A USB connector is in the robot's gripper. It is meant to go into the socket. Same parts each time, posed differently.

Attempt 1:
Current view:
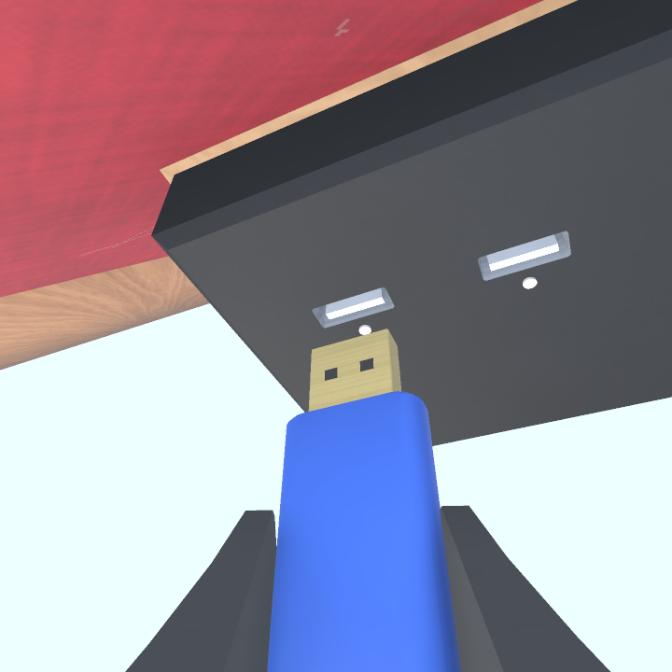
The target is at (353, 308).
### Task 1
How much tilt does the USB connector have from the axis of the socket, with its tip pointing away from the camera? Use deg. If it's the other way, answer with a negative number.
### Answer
0

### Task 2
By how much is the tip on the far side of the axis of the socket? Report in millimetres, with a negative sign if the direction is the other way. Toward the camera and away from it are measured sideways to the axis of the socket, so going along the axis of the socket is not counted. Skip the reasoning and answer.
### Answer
0.1

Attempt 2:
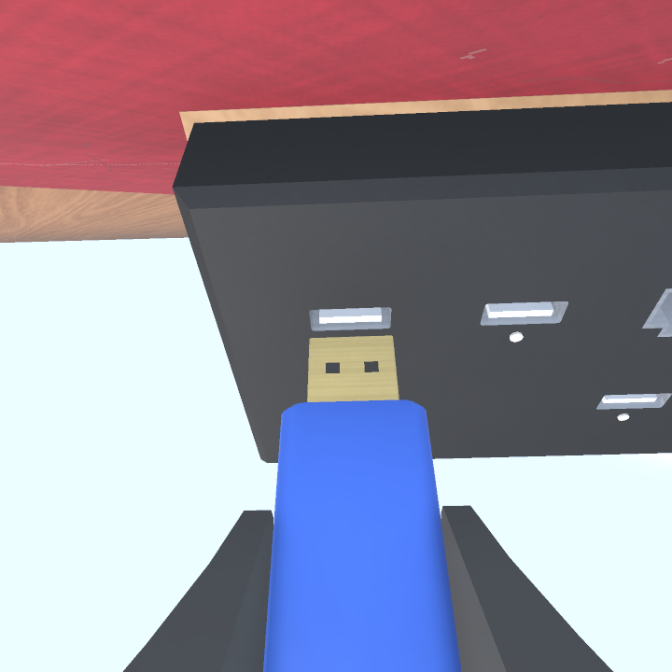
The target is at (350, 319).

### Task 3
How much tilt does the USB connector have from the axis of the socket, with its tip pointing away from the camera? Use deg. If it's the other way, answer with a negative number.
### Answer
0

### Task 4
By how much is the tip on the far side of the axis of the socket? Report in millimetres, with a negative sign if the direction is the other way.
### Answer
0.0

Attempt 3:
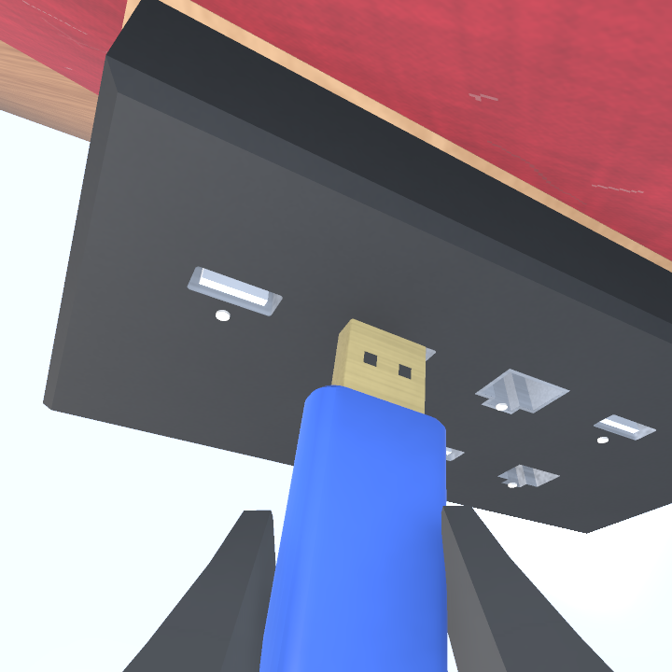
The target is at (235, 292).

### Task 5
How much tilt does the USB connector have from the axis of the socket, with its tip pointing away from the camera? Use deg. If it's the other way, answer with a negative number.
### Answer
-2

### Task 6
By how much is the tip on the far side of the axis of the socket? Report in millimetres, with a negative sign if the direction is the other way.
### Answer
5.0

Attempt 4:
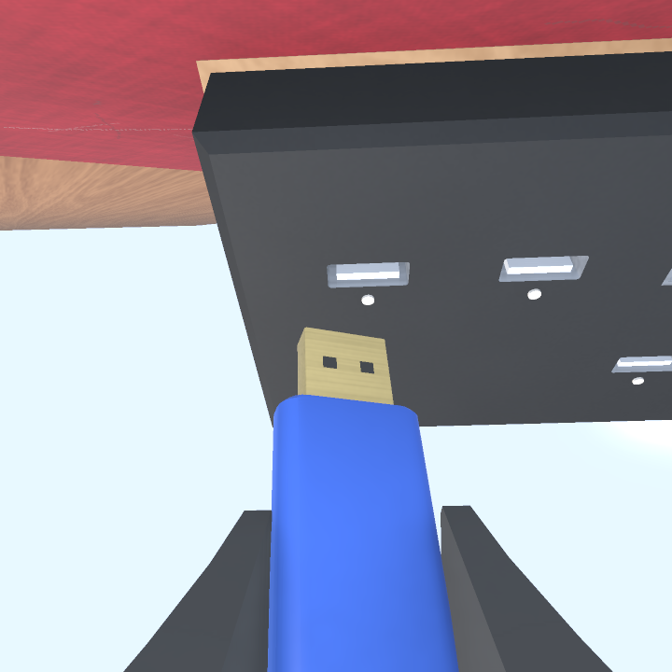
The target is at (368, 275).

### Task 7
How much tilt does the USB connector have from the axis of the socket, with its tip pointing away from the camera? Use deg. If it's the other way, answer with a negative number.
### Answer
-1

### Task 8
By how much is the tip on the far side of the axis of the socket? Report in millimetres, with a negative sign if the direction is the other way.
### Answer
3.3

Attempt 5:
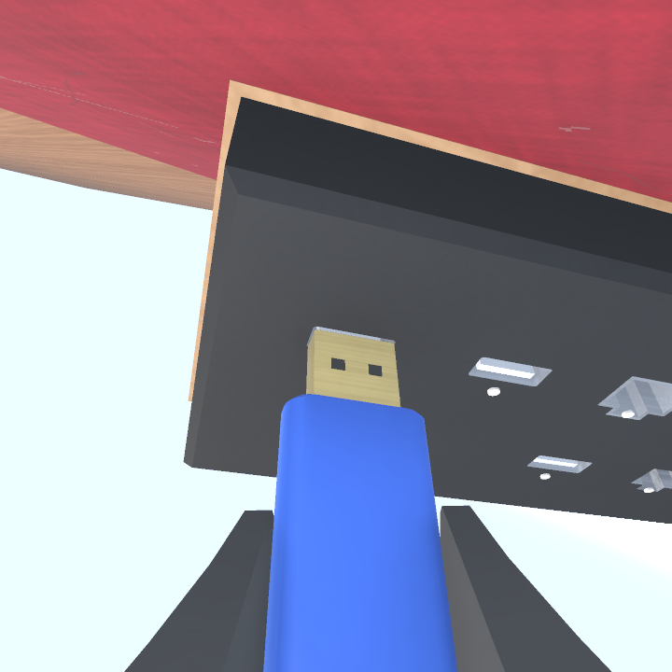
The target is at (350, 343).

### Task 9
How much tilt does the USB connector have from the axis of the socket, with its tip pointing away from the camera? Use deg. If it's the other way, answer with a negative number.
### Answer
0

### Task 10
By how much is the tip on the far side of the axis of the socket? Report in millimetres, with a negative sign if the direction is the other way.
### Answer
0.0
